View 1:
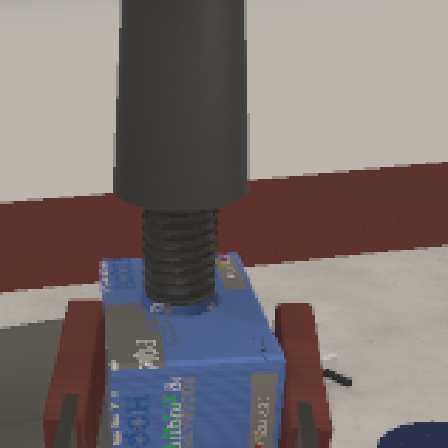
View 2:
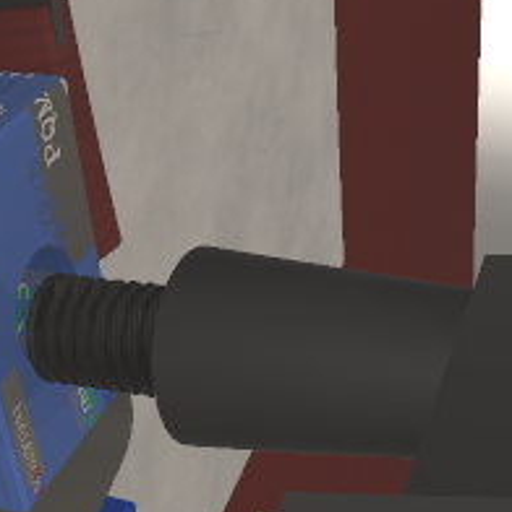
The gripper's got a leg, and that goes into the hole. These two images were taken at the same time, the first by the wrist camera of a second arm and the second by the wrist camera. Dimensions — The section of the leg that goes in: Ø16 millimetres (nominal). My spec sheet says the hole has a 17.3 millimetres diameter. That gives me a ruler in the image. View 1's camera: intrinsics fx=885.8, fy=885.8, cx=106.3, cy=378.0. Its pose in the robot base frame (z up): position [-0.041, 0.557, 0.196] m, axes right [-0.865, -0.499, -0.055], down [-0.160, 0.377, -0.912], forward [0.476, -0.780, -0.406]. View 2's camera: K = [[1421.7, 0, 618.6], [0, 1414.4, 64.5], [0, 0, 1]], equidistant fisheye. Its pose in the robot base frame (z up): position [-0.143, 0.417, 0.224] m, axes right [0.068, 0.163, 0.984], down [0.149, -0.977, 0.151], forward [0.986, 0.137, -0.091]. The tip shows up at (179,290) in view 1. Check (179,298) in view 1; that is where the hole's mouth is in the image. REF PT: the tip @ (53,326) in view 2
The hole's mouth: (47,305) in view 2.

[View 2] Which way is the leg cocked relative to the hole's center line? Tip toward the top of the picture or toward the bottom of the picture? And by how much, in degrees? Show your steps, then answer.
Tip at (53,326)
50 mm back along its center line: (388,366)
If it were straight, that would be at (389,373)
The difference has a component of 6.7 px toward the top of the picture
At about 7.7 px/mm, that's 6.7 / 7.7 = 0.9 mm
Its back end leans asin(0.9 / 50) = 1° that way, so its tip points toward the bottom of the picture
Answer: Down, 1°
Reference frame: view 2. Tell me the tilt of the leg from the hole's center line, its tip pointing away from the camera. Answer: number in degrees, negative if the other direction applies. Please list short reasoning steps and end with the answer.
If it were straight, the leg would be seen about 60° from end-on
It's seen about 59° from end-on
Its back end leans 60 - 59 = 1° nearer to the camera, so its tip points further from the camera
Answer: +1
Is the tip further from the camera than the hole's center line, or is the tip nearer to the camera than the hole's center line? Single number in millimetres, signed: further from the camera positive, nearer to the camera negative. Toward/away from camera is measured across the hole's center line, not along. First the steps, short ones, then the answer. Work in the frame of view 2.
View 2: tip at (53,326), hole at (47,305)
View 1: tip at (179,290), hole at (179,298)
Let g be the gap along the axis, d the offset away from view 2's camera, and s the offset downward in view 2
s ≈ 2.9 mm
In view 2 it looks 1.1 mm out along the axis: 0.86 g + 0.5 d = 1.1
In view 1 it looks 0.0 mm across the axis (right is positive): -0.86 d + 0.5 s = 0.0
Solving: g = 0.3 mm, d = 1.7 mm
Answer: +1.7
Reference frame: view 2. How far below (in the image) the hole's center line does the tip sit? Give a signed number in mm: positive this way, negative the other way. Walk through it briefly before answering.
Tip at (53,326), hole at (47,305)
Gap along the axis ≈ 0.3 mm
Pushed straight in, it lands at (50,326)
Its miss has a component of 20.5 px toward the bottom of the picture
Scale that way ≈ 7.1 px/mm
Offset = 20.5 / 7.1 = 2.9 mm
Answer: +2.9
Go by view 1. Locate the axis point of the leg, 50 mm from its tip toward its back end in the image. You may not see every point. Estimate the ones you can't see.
(182,47)
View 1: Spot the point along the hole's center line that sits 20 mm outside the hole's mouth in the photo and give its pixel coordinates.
(179,208)
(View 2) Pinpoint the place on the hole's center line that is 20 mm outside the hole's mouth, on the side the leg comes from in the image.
(174,323)
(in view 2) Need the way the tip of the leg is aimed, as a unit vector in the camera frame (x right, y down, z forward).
[-0.99, -0.04, 0.16]
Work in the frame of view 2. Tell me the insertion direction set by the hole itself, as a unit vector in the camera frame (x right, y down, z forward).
[-0.99, -0.06, 0.14]
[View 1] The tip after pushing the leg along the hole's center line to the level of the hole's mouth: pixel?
(179,292)
